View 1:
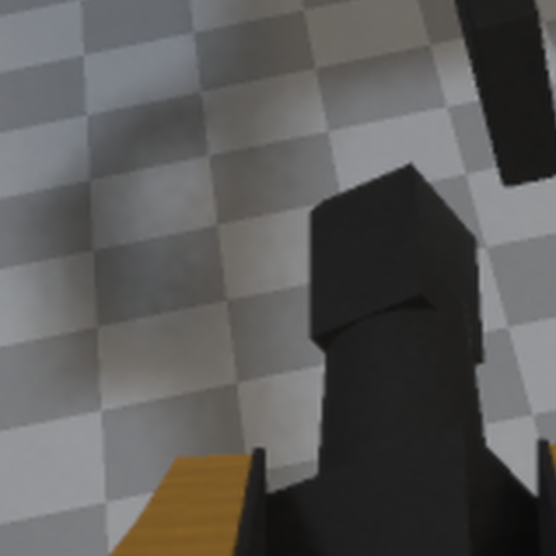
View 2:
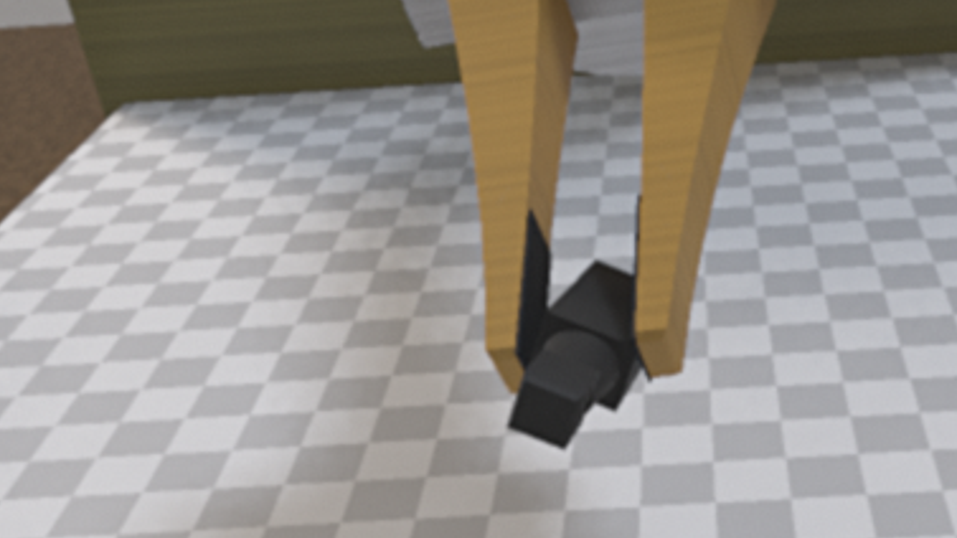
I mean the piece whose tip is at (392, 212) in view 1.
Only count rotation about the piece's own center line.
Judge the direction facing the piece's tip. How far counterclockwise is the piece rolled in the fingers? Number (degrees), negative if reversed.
-29

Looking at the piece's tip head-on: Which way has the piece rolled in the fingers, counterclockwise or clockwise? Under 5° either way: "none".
Clockwise
